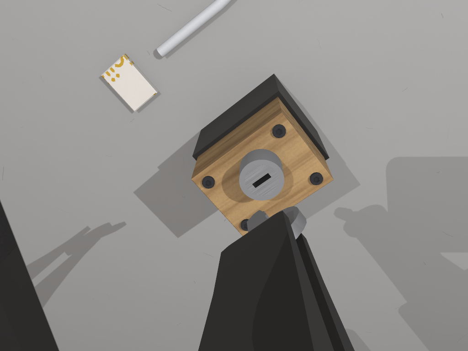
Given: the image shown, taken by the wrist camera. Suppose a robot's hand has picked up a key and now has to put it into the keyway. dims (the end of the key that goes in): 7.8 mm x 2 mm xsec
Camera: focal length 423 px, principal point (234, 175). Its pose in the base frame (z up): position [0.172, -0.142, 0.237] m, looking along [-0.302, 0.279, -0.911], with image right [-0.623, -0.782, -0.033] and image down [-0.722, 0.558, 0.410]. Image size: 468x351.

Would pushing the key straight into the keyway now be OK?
Not yet. Tilt the key's tail end 3° left and 18° away from the camera, pivoting on its tip. Shift the key 1.9 mm right and 6.3 mm away from the camera. Then guide it straight in.

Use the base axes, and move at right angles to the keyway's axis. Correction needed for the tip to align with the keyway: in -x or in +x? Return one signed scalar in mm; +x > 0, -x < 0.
-6.3

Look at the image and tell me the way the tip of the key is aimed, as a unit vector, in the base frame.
[-0.22, 0.21, -0.95]

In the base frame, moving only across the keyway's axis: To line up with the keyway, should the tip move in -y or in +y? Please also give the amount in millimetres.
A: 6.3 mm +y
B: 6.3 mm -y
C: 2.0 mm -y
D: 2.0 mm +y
D

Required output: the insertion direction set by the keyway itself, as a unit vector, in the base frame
[0.00, 0.00, -1.00]
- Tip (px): (258, 214)
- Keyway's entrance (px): (261, 180)
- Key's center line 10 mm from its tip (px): (260, 221)
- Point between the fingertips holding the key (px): (262, 241)
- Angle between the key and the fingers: 16°
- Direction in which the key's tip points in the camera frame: [0.00, -0.11, 0.99]
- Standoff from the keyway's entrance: 38.9 mm
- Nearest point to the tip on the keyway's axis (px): (264, 231)
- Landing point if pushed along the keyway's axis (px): (256, 166)
